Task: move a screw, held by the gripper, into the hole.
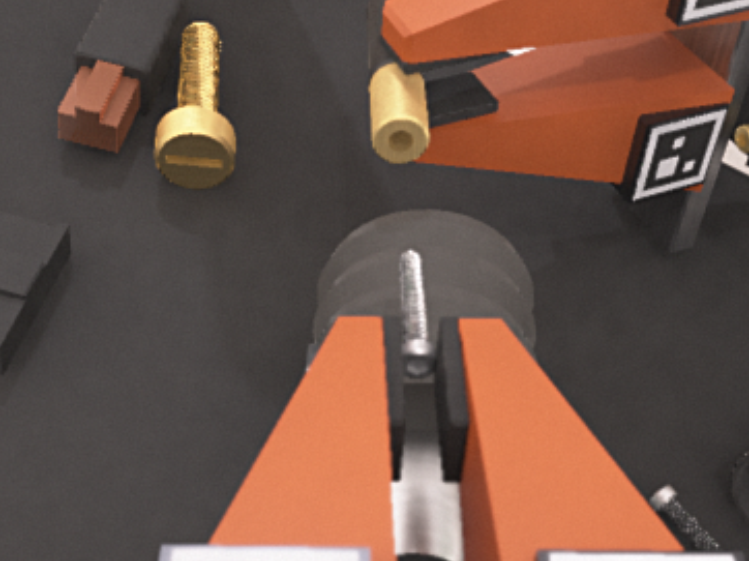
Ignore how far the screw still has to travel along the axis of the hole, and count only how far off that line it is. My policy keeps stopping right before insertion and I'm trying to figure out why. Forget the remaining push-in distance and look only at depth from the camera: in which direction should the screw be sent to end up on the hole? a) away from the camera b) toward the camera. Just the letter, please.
a
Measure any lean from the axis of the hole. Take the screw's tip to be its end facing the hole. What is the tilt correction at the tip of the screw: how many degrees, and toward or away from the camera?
6° toward the camera
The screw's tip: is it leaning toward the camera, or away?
away
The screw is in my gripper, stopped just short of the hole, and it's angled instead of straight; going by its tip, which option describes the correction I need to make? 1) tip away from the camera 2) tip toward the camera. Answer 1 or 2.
2
